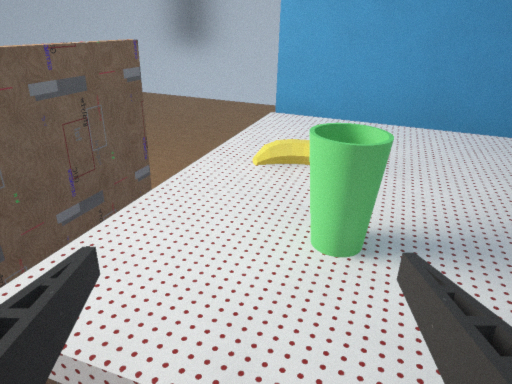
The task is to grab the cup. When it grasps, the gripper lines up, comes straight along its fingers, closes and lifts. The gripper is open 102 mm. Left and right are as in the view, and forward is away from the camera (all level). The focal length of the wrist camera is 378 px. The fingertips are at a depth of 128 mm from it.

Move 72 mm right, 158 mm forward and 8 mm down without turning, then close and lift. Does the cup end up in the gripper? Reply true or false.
true
